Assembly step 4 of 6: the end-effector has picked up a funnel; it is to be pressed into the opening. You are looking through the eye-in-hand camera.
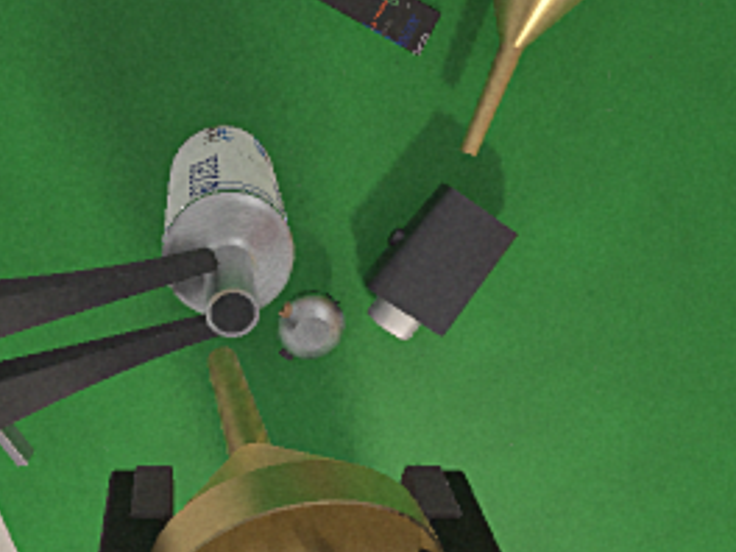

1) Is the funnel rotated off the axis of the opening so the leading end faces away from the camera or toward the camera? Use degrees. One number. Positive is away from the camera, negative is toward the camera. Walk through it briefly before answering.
Leading end at (222, 360)
50 mm back along its center line: (256, 471)
If it were straight, that would be at (228, 476)
The difference has a component of 1.1 px toward the camera
At about 3.19 px/mm, that's 1.1 / 3.19 = 0.3 mm
Its rear end leans asin(0.3 / 50) = 0° that way
Final answer: 0

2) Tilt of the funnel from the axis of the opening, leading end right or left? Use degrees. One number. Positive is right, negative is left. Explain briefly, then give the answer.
Leading end at (222, 360)
50 mm back along its center line: (256, 471)
If it were straight, that would be at (228, 476)
The difference has a component of 28.6 px right
At about 4.33 px/mm, that's 28.6 / 4.33 = 6.6 mm
Its rear end leans asin(6.6 / 50) = 8° that way, so its leading end points left
Final answer: -8

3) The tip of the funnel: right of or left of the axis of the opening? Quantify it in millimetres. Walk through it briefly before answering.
Leading end at (222, 360), opening at (232, 313)
Gap along the axis ≈ 21.1 mm
Pushed straight in, it lands at (220, 324)
Its miss has a component of 13.1 px left
Scale that way ≈ 3.19 px/mm
Offset = 13.1 / 3.19 = 4.1 mm
Final answer: Left, 4.1 mm

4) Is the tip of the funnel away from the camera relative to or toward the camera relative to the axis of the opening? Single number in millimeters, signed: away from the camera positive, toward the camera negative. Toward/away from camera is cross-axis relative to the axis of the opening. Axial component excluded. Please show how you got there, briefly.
Leading end at (222, 360), opening at (232, 313)
Gap along the axis ≈ 21.1 mm
Pushed straight in, it lands at (220, 324)
Its miss has a component of 9.6 px away from the camera
Scale that way ≈ 2.85 px/mm
Offset = 9.6 / 2.85 = 3.4 mm
Final answer: 3.4

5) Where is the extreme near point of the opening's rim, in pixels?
(231, 292)

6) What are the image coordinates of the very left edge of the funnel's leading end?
(207, 362)

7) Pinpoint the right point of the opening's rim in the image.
(255, 311)

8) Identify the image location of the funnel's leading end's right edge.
(236, 358)
